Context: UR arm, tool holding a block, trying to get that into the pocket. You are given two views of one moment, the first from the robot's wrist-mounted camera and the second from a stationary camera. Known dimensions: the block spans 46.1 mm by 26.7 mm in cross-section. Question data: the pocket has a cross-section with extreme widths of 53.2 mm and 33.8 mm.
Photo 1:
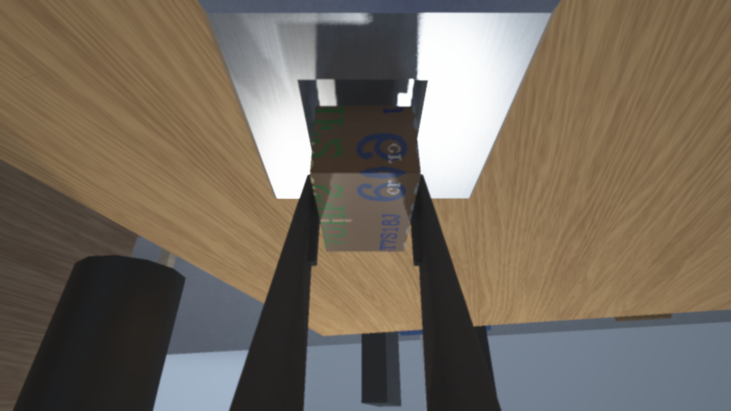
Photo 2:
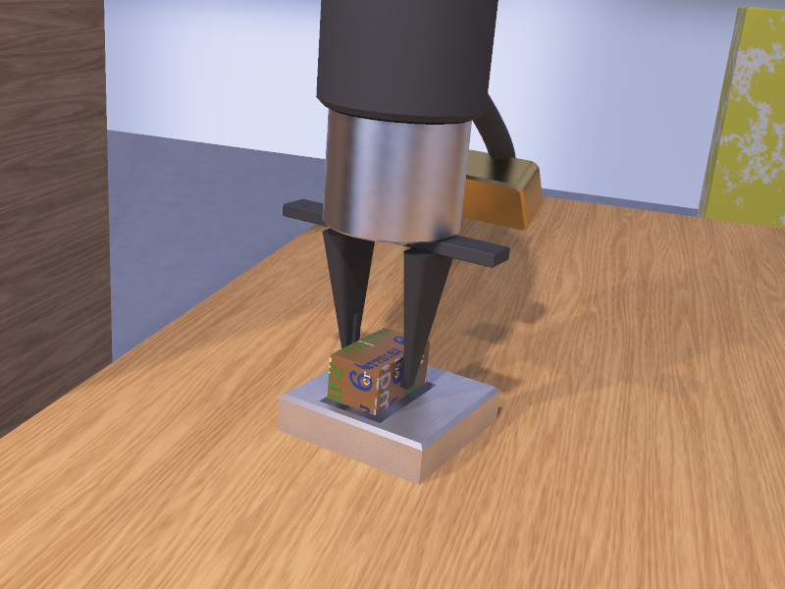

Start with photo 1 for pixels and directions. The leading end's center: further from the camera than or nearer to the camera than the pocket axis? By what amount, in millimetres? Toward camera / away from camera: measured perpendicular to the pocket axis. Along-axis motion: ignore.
3.0 mm further
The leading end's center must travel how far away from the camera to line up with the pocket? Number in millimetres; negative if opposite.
-3.0
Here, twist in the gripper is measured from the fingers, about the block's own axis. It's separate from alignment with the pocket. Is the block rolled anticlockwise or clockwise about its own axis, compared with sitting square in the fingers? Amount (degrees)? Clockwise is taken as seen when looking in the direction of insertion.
0 deg
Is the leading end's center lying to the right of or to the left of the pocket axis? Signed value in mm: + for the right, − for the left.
+0.6
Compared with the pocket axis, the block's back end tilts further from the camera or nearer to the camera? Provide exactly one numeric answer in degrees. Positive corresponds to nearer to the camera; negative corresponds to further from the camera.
0
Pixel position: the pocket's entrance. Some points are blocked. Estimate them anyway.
(363, 146)
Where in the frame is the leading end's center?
(365, 158)
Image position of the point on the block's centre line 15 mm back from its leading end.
(365, 197)
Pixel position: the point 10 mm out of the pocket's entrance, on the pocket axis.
(363, 172)
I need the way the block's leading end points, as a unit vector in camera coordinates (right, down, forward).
[0.00, -0.85, 0.52]
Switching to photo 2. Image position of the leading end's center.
(377, 390)
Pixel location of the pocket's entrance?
(379, 392)
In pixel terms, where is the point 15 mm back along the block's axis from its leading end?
(380, 362)
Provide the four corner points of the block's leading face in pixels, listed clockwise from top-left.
(327, 398), (379, 368), (425, 383), (375, 416)
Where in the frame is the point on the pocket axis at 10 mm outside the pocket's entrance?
(381, 373)
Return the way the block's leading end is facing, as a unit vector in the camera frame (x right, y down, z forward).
[-0.08, 0.94, 0.33]
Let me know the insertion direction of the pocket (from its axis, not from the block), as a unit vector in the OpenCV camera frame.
[-0.08, 0.94, 0.33]
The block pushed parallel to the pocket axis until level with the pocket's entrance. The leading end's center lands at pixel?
(377, 395)
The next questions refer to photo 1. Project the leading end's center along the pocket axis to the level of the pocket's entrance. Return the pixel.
(365, 152)
